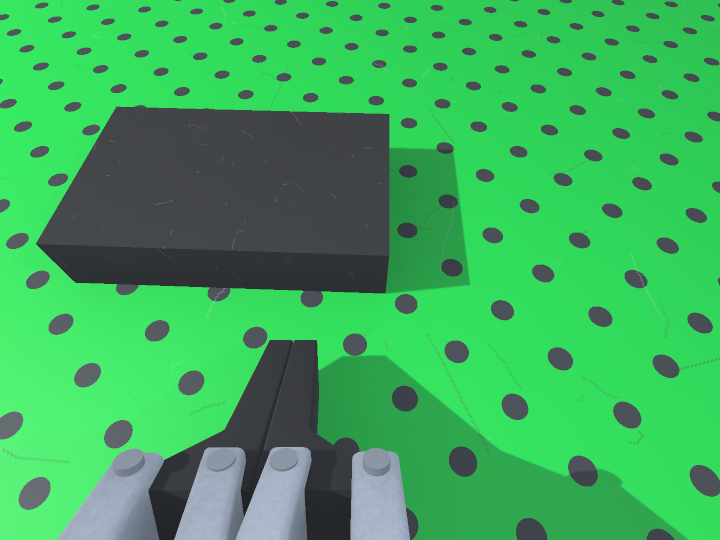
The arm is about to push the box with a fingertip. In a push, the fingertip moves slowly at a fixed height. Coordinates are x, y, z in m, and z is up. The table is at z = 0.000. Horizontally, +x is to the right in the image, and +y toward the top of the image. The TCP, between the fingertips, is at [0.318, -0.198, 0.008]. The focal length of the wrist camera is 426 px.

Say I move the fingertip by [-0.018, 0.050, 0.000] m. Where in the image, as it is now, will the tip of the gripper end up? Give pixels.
[252, 225]

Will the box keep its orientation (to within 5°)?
Yes.
